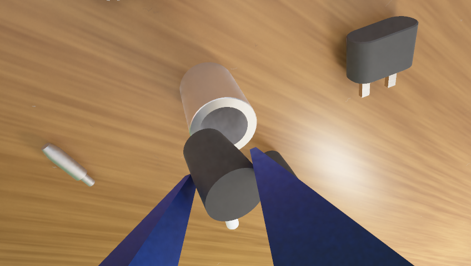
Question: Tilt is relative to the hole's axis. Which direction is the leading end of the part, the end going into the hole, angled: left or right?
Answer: left

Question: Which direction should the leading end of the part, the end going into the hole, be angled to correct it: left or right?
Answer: right

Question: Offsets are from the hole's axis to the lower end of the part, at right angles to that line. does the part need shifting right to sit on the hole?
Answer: yes
